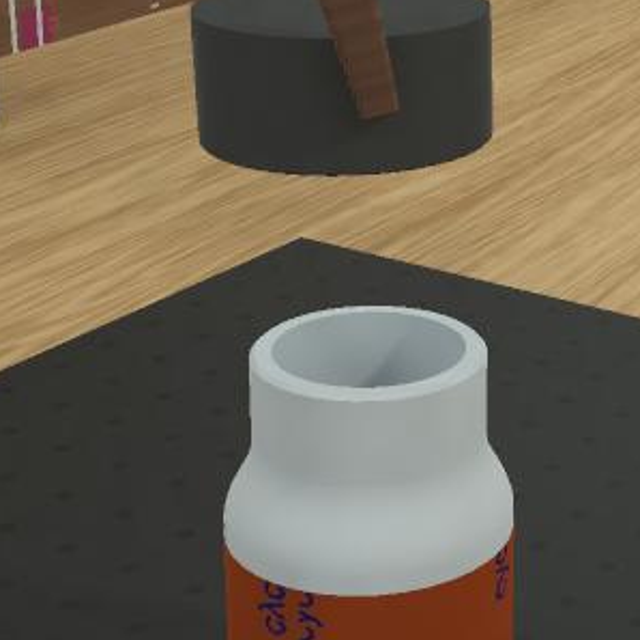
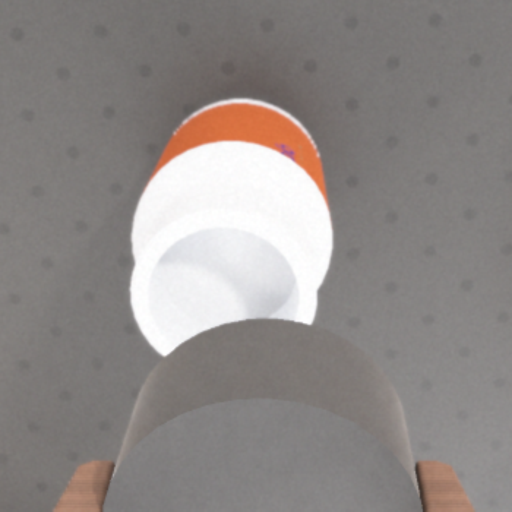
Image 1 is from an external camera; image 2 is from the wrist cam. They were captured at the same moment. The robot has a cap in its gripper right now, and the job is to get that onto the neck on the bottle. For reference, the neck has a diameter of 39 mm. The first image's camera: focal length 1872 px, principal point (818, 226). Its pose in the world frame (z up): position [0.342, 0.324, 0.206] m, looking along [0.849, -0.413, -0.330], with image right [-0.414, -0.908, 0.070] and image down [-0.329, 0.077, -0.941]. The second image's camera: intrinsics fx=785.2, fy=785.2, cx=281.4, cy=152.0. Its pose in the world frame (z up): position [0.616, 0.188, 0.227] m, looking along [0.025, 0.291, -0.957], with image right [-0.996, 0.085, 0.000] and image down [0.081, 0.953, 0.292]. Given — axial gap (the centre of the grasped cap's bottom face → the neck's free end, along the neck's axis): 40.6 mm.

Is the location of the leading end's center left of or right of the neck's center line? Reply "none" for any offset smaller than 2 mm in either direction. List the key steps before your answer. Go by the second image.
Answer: Leading end at (268, 437), neck at (223, 297)
Gap along the axis ≈ 40.6 mm
Pushed straight on, it lands at (271, 315)
Its miss has a component of 49.6 px right
Scale that way ≈ 4.75 px/mm
Offset = 49.6 / 4.75 = 10.4 mm
Final answer: right
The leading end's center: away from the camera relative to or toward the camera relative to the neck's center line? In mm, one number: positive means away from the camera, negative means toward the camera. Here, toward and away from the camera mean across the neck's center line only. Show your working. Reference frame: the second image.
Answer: The second image: leading end at (268, 437), neck at (223, 297)
The first image: leading end at (348, 134), neck at (369, 347)
Let g be the gap along the axis, d the offset away from the second image's camera, and s the offset to the right in the second image
s ≈ 10.4 mm
In the second image it looks 21.0 mm out along the axis: 0.47 g + 0.88 d - 0.06 s = 21.0
In the first image it looks 33.1 mm out along the axis: 0.92 g - 0.01 d - 0.4 s = 33.1
Solving: g = 40.5 mm, d = 2.9 mm
Final answer: 2.9
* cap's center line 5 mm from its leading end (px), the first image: (347, 103)
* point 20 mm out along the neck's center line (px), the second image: (215, 348)
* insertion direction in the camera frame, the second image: [0.00, -0.29, 0.96]
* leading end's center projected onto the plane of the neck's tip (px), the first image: (351, 374)
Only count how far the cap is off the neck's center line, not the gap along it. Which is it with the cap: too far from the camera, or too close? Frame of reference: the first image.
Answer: Too close to the camera, 10.5 mm.
